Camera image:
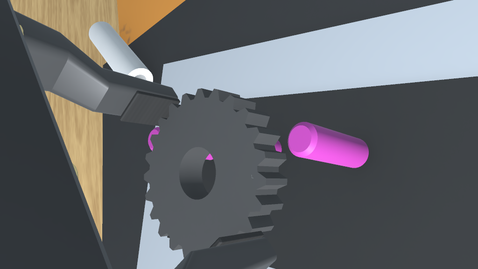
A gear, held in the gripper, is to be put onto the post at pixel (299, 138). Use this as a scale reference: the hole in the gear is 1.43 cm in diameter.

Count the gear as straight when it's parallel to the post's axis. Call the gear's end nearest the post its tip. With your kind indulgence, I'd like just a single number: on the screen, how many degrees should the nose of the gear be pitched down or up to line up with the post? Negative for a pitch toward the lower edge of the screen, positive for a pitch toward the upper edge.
-3.5°

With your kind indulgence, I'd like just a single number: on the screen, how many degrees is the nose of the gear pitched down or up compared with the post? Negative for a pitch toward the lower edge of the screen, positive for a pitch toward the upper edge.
+3.5°

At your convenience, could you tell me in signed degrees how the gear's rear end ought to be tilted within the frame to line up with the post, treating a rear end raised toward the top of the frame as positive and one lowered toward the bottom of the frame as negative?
+3.5°

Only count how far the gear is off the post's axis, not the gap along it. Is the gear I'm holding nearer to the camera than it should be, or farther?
It's nearer than it should be.

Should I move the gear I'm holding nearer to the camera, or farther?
I should move it farther.

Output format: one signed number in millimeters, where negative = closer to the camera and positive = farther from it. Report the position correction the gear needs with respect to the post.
6.5

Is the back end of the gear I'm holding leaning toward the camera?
Yes.

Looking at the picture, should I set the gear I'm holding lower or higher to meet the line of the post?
higher
